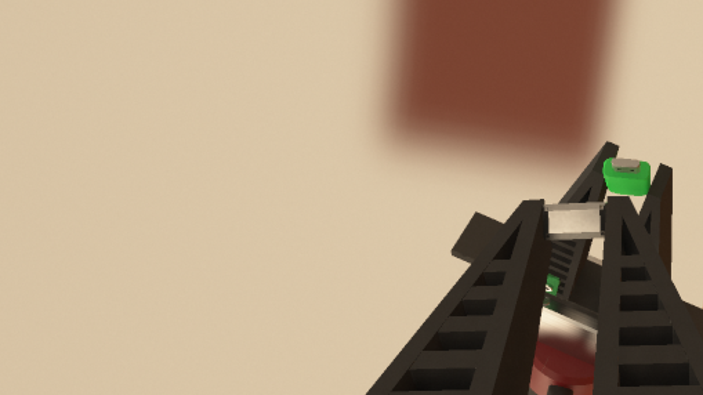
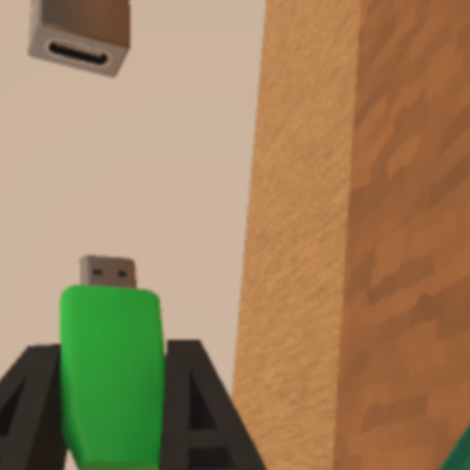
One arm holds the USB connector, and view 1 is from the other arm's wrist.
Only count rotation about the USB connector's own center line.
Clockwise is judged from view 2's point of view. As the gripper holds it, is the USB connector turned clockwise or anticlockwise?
clockwise

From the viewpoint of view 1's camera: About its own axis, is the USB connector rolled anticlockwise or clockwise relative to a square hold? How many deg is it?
anticlockwise, 16.6 deg
